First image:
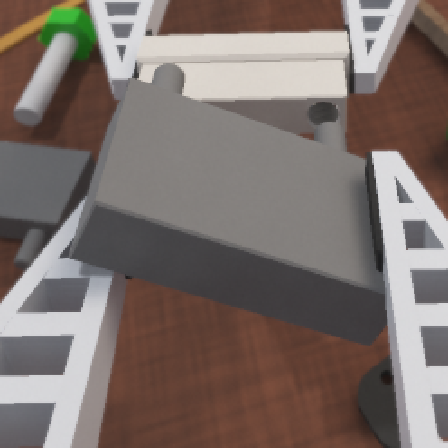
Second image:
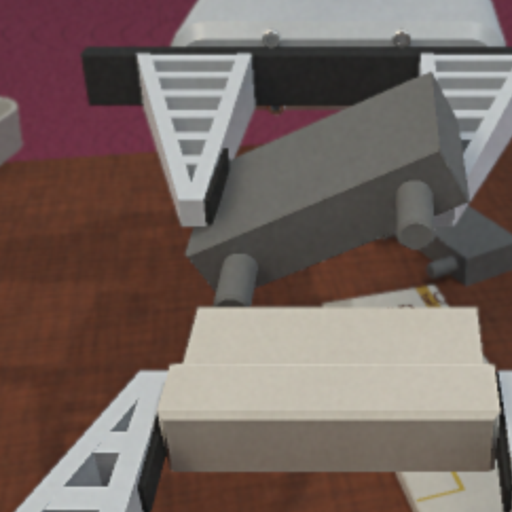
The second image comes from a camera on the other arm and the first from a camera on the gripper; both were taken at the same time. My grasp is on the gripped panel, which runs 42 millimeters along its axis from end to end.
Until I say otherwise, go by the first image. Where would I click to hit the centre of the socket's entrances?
[240, 117]

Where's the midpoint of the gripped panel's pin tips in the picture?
[251, 104]

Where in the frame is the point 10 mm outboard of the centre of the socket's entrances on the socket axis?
[237, 149]

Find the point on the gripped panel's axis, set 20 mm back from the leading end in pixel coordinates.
[247, 174]

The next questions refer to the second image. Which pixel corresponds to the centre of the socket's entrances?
[338, 328]

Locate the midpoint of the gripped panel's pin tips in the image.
[321, 274]

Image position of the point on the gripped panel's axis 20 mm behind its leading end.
[327, 205]

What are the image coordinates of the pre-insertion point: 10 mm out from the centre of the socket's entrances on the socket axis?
[341, 287]

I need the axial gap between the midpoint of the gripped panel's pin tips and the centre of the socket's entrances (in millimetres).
5.0

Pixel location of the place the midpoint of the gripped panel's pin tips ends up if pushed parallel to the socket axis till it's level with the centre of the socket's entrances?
[319, 294]

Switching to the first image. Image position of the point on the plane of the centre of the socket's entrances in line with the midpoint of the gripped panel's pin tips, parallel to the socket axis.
[252, 89]

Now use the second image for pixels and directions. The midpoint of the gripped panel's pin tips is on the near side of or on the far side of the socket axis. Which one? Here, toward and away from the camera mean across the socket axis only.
near side

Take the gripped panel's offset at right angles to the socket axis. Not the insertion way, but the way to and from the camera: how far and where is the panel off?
7.5 mm too close to the camera

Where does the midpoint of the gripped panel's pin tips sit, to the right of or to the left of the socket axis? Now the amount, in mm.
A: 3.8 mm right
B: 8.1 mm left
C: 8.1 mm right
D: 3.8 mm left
D

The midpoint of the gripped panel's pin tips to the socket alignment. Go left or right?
right

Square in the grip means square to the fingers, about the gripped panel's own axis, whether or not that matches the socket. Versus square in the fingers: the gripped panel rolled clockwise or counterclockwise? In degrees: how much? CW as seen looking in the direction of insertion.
27° clockwise

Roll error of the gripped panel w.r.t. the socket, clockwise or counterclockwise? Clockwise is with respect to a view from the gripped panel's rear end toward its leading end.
clockwise

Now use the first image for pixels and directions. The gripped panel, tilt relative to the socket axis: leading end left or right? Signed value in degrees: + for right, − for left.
-1
